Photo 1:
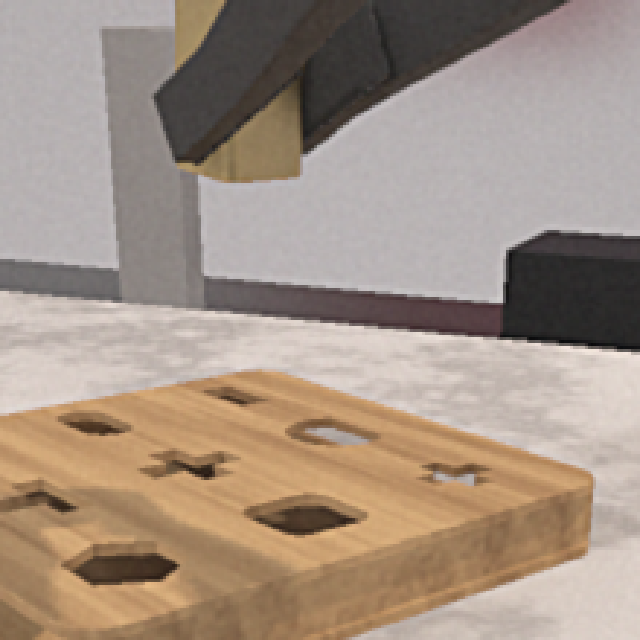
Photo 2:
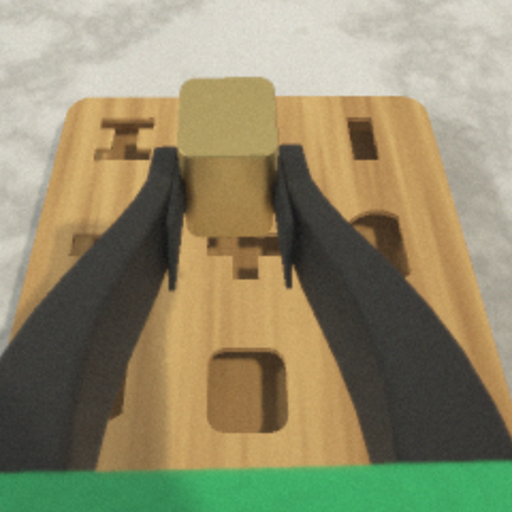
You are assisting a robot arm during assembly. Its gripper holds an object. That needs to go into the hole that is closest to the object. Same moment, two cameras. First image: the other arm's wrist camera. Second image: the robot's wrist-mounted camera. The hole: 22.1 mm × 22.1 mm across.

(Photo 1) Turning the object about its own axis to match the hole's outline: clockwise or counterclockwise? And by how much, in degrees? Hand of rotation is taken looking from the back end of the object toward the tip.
Clockwise, 1°

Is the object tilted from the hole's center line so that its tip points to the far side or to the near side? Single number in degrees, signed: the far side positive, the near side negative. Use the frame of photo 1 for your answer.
5

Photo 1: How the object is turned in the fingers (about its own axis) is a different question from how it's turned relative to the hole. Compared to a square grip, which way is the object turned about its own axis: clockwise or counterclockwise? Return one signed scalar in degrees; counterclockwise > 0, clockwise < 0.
0

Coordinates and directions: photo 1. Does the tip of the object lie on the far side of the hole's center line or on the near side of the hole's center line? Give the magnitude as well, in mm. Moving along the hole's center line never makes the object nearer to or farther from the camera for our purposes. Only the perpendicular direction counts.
Far side, 9.0 mm

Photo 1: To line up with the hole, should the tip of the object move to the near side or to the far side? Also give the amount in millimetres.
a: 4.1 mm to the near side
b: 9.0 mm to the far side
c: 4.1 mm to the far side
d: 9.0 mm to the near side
d

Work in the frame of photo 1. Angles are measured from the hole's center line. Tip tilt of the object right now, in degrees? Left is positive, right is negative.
+3°
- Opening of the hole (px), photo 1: (305, 513)
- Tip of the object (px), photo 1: (237, 171)
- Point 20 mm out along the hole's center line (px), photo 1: (304, 422)
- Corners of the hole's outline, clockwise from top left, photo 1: (233, 511), (313, 490), (377, 516), (296, 539)
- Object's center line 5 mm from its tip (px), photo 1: (238, 144)
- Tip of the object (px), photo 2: (229, 197)
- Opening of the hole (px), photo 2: (247, 388)
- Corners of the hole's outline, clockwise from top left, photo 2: (208, 348), (285, 347), (289, 432), (205, 432)
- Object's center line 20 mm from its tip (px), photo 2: (228, 148)
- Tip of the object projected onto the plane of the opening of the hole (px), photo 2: (231, 336)
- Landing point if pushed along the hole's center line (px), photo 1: (249, 500)

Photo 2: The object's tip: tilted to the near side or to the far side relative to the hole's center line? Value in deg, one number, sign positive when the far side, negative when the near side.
6

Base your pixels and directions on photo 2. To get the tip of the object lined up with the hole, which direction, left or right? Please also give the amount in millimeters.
Right, 4.5 mm

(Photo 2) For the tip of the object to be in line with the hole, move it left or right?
Right
